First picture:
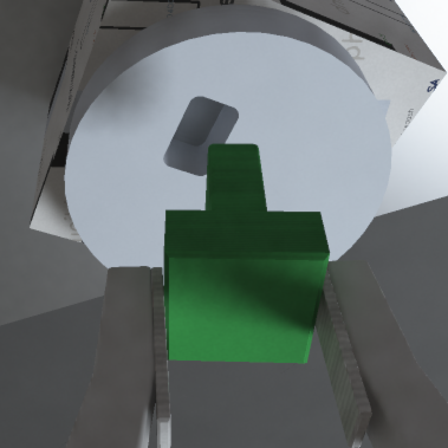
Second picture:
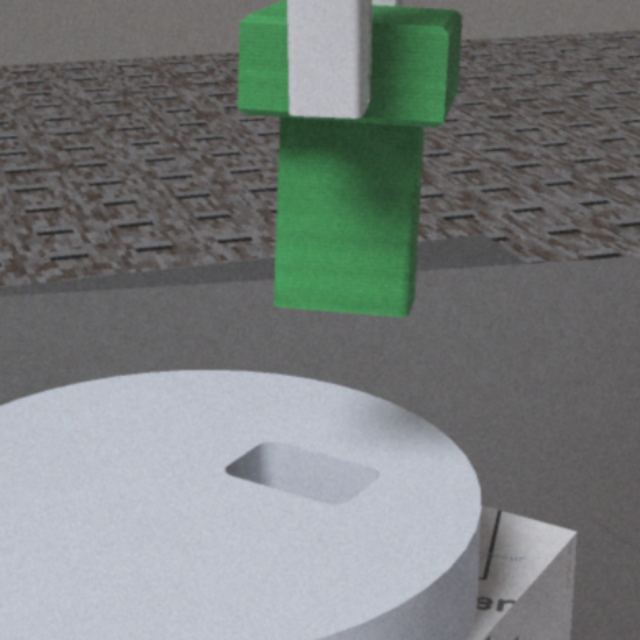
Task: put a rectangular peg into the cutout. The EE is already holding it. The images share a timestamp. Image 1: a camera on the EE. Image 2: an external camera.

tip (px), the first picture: [230, 182]
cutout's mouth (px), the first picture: [200, 137]
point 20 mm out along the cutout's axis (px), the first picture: [206, 179]
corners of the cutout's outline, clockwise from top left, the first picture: [193, 93], [242, 110], [205, 178], [160, 163]
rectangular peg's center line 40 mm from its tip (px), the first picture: [239, 296]
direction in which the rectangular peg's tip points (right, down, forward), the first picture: [0.05, -0.67, 0.74]
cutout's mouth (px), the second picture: [302, 471]
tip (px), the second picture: [345, 301]
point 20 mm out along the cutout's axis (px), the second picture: [301, 361]
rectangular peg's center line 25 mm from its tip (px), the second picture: [352, 144]
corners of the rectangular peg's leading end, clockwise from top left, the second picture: [286, 285], [415, 296], [408, 317], [272, 306]
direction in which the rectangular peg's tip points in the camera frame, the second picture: [-0.05, 0.97, 0.25]
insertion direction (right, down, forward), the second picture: [-0.02, 0.95, 0.31]
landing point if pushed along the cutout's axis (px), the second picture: [344, 487]
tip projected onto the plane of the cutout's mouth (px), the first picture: [217, 113]

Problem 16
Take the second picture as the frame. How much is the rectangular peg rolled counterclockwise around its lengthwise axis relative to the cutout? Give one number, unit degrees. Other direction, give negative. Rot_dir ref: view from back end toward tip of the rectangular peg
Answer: +23

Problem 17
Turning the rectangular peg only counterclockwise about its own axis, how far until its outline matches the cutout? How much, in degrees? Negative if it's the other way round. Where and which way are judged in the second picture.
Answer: -23

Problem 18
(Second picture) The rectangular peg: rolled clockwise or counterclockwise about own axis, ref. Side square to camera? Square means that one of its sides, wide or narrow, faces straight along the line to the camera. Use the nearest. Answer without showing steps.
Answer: clockwise

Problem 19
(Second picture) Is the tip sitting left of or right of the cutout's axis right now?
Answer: right

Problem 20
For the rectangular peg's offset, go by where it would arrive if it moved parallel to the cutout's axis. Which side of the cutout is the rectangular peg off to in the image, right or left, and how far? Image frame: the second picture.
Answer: Right, 6.9 mm

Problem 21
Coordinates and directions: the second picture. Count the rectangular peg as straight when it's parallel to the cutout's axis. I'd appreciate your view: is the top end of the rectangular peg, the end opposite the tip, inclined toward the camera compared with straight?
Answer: No

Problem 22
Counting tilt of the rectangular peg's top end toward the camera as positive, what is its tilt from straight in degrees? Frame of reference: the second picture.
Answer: -4°

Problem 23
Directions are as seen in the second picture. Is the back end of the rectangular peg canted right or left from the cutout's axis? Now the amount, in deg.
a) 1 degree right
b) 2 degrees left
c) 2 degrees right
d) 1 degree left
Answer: c

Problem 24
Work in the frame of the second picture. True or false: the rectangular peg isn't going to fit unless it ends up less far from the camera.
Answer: False
